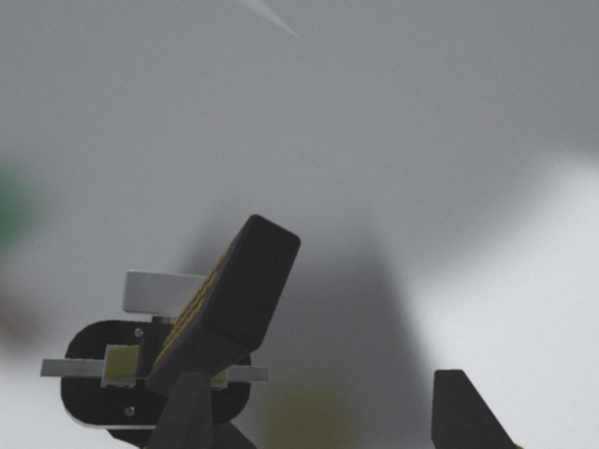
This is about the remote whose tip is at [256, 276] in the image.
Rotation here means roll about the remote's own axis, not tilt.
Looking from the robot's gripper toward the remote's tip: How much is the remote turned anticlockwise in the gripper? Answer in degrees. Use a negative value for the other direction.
22
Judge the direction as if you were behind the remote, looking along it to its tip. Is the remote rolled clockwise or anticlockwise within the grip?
anticlockwise
